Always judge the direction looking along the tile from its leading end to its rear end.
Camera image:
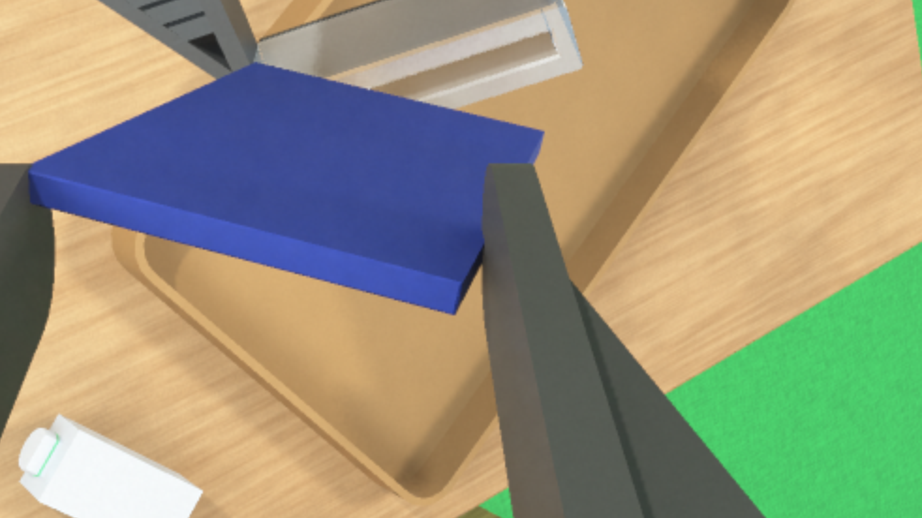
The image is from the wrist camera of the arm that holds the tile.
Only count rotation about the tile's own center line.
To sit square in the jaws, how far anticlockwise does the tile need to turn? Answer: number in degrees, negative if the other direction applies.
-11
